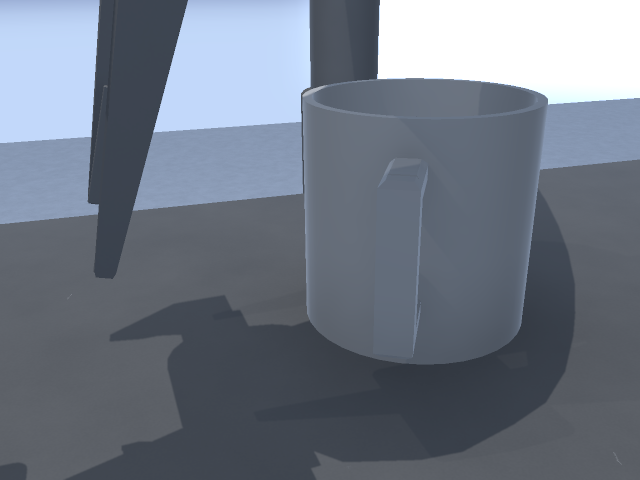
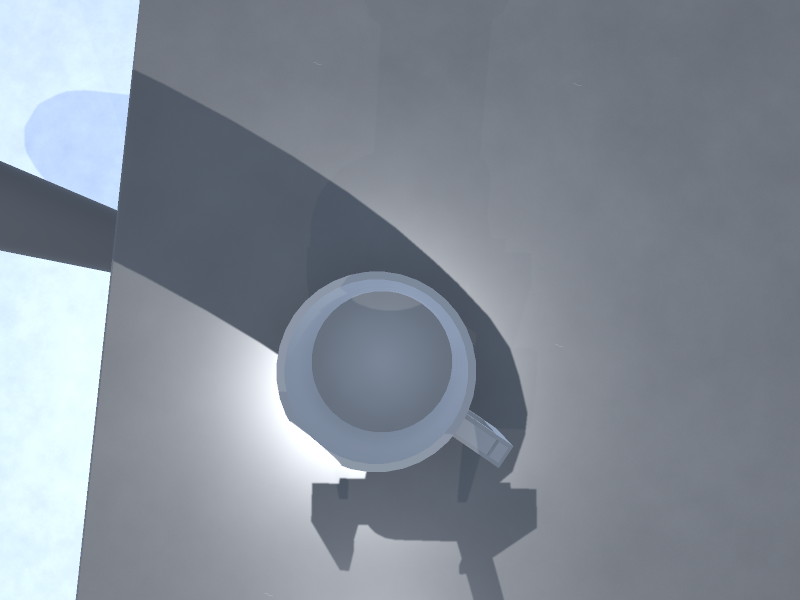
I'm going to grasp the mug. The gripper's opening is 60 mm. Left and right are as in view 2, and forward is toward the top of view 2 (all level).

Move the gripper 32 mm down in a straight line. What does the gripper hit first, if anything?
Nothing
